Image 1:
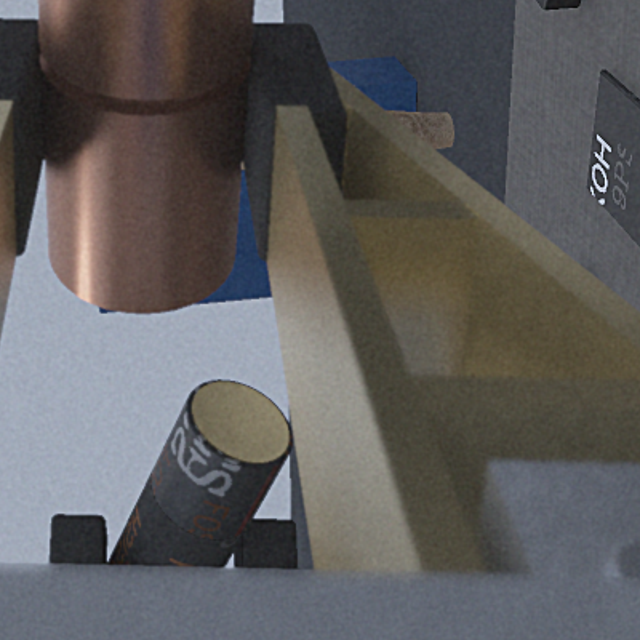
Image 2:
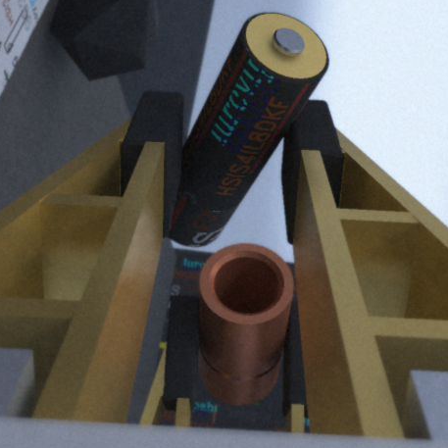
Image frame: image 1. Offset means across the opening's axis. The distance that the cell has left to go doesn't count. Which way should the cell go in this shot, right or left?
It should go left.

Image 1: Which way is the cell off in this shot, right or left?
It's off to the right.

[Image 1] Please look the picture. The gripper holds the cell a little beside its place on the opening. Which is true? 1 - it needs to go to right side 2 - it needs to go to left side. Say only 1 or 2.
2

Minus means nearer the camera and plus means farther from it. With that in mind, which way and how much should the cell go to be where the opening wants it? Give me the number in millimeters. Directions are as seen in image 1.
+1.5 mm

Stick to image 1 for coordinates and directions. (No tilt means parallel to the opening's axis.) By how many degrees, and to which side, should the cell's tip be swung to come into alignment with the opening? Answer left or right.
17 degrees, left

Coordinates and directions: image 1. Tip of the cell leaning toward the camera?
No

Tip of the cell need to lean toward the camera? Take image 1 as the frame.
Yes
